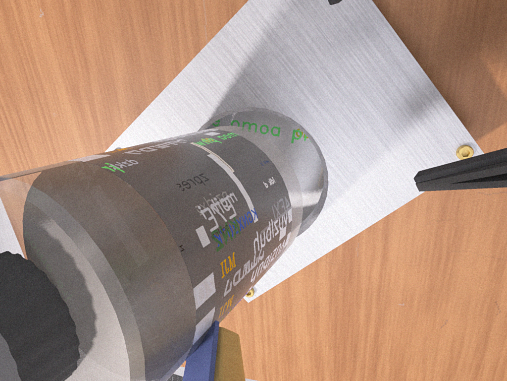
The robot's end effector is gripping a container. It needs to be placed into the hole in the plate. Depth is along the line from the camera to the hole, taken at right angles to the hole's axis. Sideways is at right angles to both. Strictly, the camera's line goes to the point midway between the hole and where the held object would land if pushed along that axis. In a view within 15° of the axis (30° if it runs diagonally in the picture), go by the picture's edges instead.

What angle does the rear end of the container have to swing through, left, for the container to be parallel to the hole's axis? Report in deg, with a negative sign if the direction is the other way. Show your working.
Leading end at (236, 197)
50 mm back along its center line: (161, 240)
If it were straight, that would be at (203, 257)
The difference has a component of 45.2 px left
At about 3.06 px/mm, that's 45.2 / 3.06 = 14.8 mm
Its rear end leans asin(14.8 / 50) = 17° that way, so its leading end points right
Final answer: -17
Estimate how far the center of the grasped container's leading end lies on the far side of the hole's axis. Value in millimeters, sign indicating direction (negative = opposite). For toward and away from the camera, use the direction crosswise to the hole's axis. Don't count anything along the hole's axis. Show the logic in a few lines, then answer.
Leading end at (236, 197), hole at (252, 182)
Gap along the axis ≈ 10.4 mm
Pushed straight in, it lands at (241, 189)
Its miss has a component of 11.5 px to the far side
Scale that way ≈ 1.94 px/mm
Offset = 11.5 / 1.94 = 5.9 mm
Final answer: 5.9
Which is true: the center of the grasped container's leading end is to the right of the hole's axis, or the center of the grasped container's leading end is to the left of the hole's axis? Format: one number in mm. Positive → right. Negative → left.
-3.4
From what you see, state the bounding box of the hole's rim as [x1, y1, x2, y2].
[186, 111, 323, 243]
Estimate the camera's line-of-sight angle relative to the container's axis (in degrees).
35
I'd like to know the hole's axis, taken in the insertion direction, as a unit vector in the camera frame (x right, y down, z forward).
[0.17, -0.37, 0.91]
